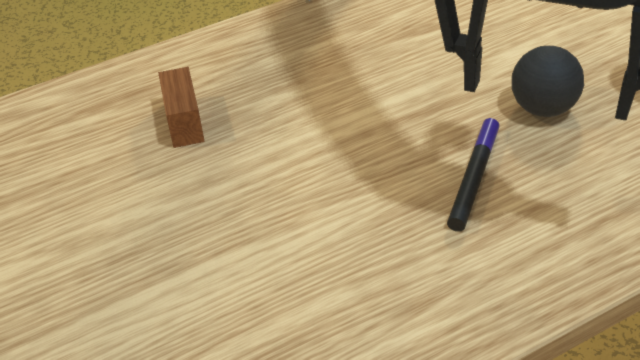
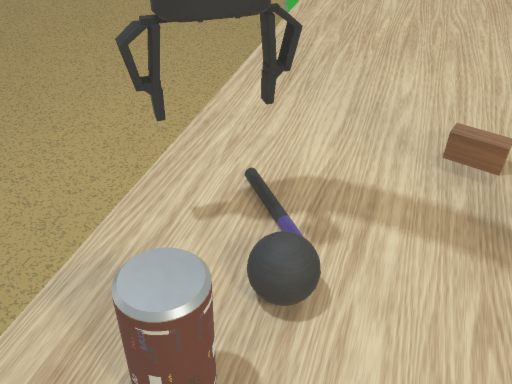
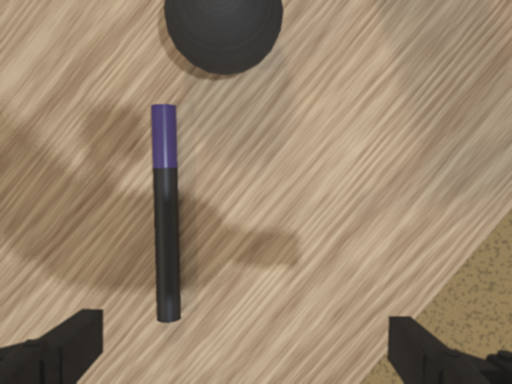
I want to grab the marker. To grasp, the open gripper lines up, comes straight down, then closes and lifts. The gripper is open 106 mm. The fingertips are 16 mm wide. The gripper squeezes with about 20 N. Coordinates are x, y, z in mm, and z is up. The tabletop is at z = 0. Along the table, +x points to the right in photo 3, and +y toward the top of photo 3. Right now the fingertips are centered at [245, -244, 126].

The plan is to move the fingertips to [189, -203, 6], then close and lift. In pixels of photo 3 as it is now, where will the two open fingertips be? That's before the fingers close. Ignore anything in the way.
[86, 199] and [246, 202]

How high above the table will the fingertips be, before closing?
6 mm

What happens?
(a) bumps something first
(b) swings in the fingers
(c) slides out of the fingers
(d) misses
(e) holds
e

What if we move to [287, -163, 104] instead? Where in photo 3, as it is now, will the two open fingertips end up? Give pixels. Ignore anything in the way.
[219, 120] and [475, 125]

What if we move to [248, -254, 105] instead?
[129, 335] and [377, 341]
